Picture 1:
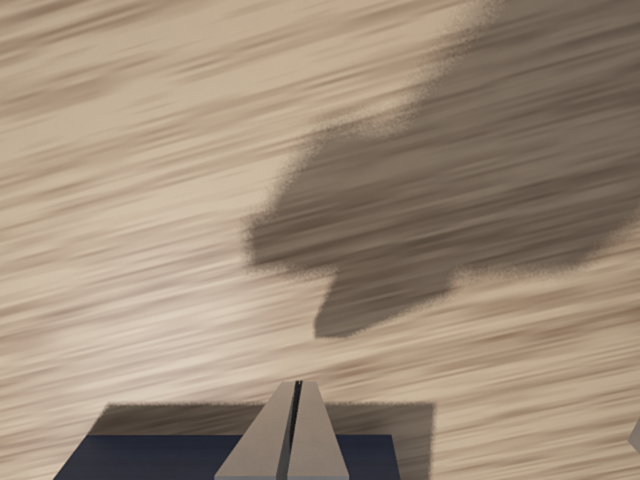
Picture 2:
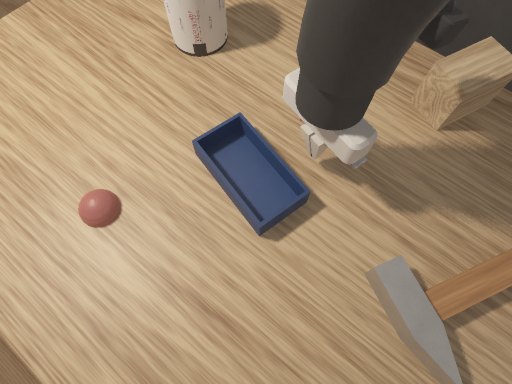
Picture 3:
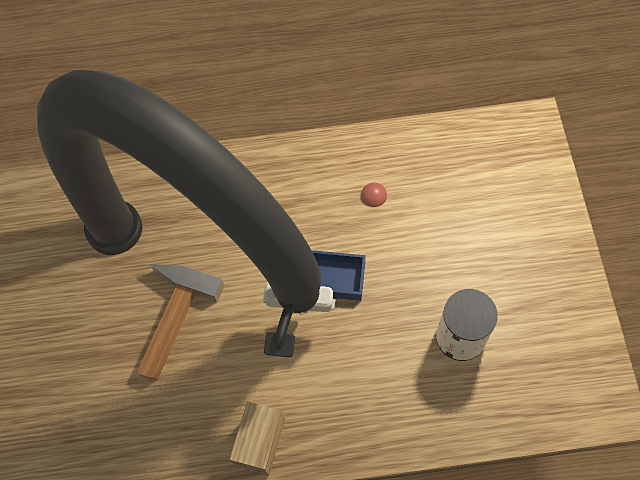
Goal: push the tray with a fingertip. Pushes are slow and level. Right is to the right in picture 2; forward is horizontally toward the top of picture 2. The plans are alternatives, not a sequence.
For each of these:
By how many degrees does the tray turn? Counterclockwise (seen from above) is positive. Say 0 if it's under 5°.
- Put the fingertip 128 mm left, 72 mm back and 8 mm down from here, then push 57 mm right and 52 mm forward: 0
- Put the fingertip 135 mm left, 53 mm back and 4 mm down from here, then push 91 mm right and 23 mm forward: 34
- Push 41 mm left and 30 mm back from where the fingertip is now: -14
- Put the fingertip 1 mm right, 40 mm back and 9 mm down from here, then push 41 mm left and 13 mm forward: -14
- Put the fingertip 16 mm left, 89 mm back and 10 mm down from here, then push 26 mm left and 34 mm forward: 0
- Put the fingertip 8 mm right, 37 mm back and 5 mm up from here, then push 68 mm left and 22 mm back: -36
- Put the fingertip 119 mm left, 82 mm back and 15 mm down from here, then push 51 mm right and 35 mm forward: 16
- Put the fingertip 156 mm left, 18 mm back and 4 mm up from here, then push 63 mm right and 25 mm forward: -23
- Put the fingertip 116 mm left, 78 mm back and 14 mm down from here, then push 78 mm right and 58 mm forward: 43
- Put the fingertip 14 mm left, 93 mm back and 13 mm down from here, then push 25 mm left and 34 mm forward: 0
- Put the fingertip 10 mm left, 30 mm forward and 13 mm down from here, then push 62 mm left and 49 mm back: 0
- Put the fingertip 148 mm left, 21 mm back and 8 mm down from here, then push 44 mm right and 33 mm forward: -21
